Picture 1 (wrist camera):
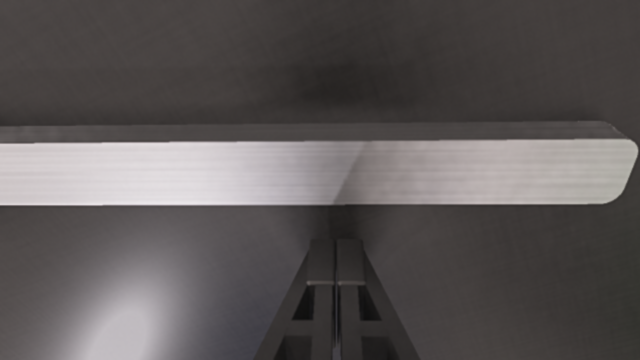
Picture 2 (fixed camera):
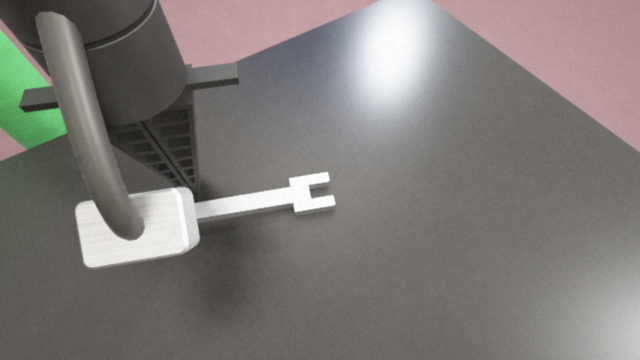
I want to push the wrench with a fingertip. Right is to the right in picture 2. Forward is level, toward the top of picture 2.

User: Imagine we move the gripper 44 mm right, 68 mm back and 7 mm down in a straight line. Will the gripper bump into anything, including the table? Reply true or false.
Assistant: true
